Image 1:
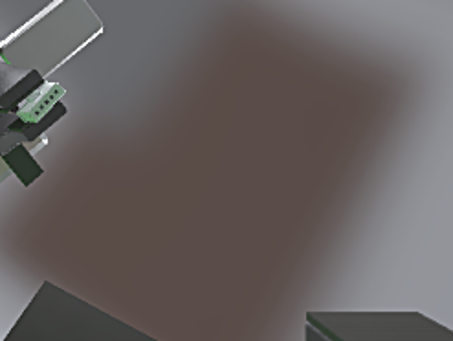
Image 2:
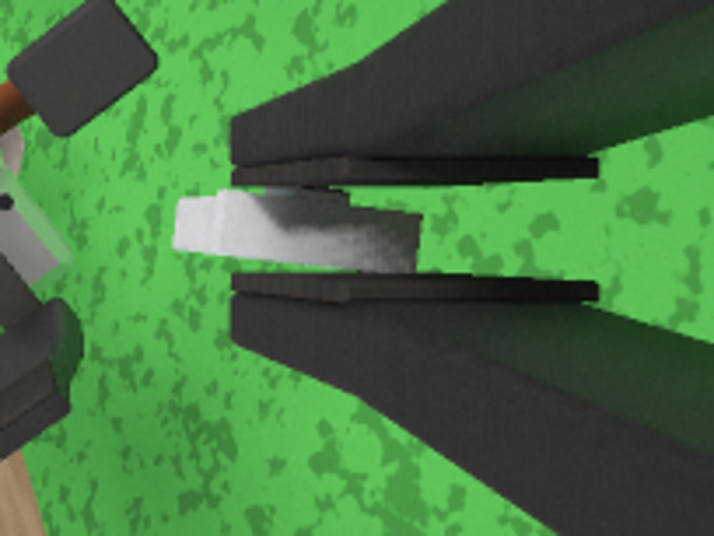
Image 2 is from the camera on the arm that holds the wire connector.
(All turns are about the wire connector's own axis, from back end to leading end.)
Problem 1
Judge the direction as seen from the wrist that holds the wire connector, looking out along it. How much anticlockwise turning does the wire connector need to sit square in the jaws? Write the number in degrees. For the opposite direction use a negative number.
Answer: 7
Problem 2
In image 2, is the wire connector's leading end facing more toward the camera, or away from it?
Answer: away
